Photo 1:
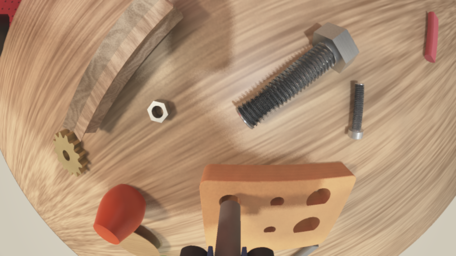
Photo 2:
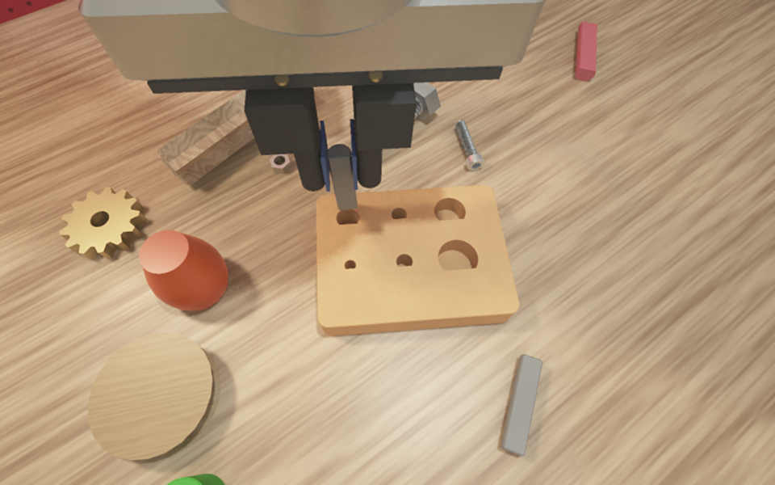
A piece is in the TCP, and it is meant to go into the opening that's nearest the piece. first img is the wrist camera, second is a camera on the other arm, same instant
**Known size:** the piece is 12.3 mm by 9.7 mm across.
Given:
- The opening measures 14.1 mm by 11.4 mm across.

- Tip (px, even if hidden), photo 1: (230, 206)
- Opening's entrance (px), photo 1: (229, 202)
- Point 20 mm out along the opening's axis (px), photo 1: (229, 225)
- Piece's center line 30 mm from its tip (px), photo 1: (228, 247)
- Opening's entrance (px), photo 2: (347, 217)
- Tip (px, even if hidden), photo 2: (347, 205)
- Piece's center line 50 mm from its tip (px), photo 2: (339, 153)
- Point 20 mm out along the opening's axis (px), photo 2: (345, 200)
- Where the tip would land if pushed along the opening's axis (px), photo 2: (348, 211)
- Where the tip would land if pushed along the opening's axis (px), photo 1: (230, 198)

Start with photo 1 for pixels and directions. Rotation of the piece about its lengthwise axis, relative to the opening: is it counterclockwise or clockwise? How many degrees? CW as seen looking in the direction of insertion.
0°

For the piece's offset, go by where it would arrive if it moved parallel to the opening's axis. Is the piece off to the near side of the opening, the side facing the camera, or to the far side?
near

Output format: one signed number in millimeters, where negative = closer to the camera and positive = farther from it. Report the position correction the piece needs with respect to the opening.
4.4
